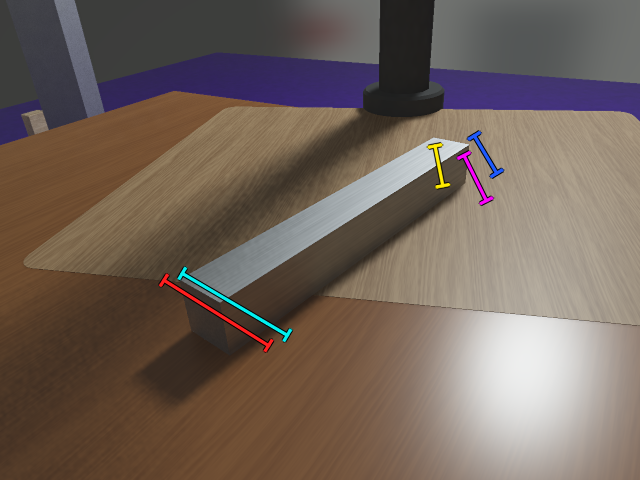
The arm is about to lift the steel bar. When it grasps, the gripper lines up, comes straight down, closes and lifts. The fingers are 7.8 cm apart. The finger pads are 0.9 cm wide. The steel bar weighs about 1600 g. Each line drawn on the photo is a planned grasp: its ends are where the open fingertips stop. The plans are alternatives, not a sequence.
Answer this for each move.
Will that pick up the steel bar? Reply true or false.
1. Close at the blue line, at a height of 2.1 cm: false
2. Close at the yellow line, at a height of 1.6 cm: false
